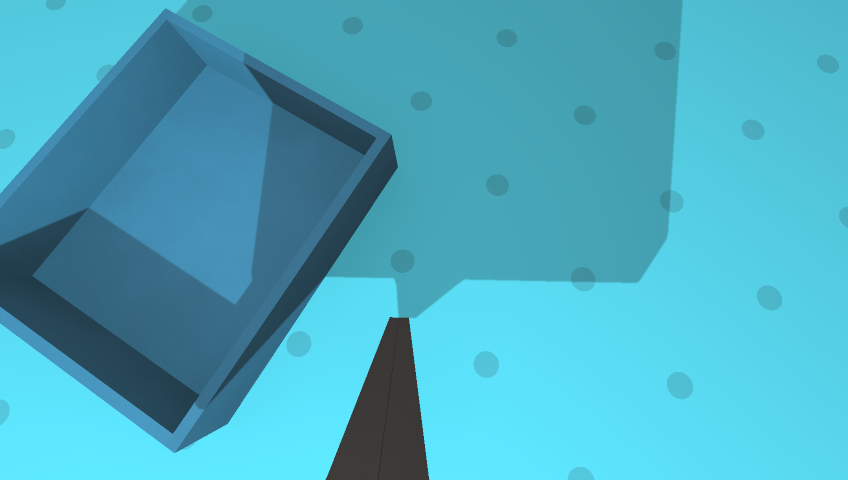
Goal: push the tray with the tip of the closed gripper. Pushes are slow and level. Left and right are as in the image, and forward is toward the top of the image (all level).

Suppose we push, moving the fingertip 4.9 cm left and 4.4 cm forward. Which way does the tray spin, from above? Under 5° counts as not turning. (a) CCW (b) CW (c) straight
a

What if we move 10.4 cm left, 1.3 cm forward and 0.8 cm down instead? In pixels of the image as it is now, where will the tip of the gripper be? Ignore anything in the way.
(147, 297)

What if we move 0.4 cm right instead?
(411, 332)

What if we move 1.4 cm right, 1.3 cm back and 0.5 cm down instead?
(437, 365)
